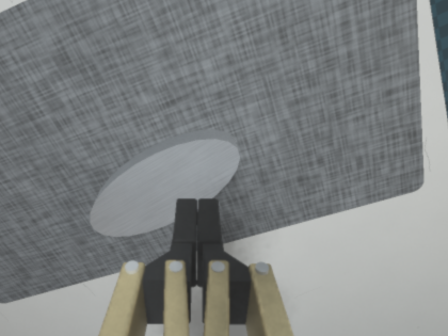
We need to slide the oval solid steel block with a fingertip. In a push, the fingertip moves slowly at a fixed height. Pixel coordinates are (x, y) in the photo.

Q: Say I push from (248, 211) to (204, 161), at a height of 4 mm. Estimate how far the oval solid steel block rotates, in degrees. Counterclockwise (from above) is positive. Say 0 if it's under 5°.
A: 24
